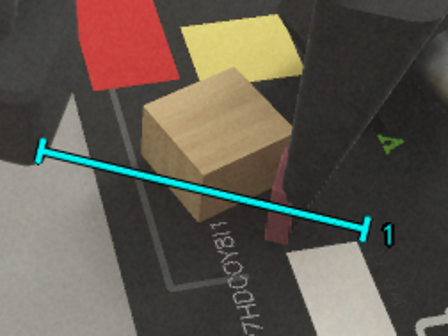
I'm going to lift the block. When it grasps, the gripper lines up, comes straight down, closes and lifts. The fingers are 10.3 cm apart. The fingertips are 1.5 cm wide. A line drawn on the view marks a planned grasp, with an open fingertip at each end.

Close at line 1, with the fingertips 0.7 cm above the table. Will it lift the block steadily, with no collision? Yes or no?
No
